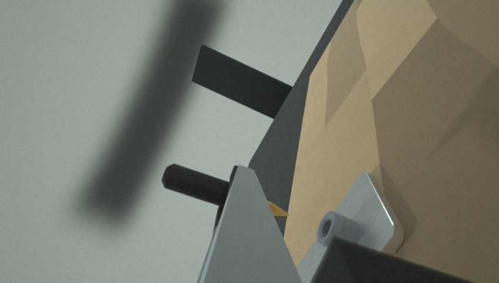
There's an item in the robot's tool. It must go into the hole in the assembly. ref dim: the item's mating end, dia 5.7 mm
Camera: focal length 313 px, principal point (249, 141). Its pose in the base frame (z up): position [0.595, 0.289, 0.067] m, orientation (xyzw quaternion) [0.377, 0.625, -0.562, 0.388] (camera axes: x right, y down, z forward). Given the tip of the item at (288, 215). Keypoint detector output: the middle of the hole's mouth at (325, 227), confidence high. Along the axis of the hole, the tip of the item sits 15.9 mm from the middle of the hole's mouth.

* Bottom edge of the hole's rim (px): (321, 236)
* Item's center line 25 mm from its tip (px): (231, 196)
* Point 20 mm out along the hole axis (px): (281, 207)
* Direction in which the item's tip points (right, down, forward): [0.94, 0.33, 0.10]
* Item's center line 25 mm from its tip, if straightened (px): (233, 190)
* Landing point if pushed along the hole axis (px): (323, 230)
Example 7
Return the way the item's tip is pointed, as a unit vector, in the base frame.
[-0.08, -0.04, -1.00]
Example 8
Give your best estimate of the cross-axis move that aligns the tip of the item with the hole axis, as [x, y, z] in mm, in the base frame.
[-1.7, 0.3, 0.0]
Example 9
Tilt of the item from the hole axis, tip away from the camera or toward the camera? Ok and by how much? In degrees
1° away
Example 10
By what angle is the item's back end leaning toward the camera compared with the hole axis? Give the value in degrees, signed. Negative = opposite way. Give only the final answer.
1
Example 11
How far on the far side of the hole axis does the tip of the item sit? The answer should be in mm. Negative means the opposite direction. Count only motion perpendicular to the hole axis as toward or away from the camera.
0.7
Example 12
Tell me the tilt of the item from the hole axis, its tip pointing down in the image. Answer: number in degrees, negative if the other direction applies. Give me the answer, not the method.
-5
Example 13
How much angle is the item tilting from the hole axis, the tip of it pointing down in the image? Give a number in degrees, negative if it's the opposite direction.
-5
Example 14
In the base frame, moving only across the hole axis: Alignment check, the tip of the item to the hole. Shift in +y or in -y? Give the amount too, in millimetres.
0.3 mm +y
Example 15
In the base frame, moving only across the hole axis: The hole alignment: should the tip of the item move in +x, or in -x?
-x
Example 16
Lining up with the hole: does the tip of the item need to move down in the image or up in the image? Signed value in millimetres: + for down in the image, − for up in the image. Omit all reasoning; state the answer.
-1.6
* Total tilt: 5°
